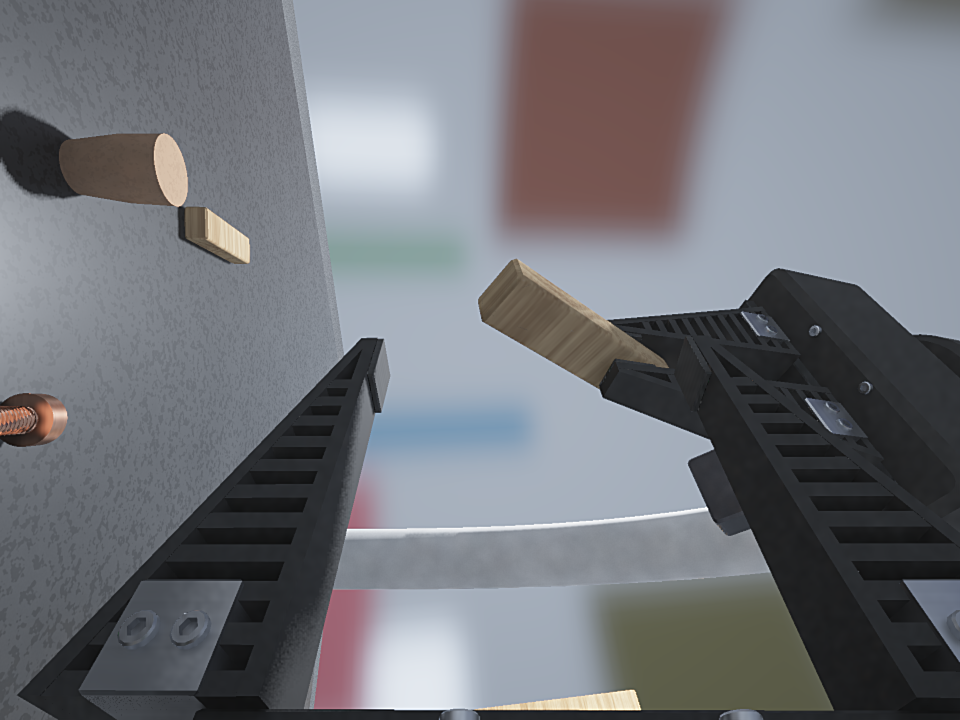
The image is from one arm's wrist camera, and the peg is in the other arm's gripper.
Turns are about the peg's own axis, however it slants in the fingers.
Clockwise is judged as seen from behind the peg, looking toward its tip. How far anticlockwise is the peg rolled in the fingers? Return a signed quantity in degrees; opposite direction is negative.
-5

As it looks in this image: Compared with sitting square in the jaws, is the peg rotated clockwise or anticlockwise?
Anticlockwise

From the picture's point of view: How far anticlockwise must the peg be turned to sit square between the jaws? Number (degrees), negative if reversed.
-5
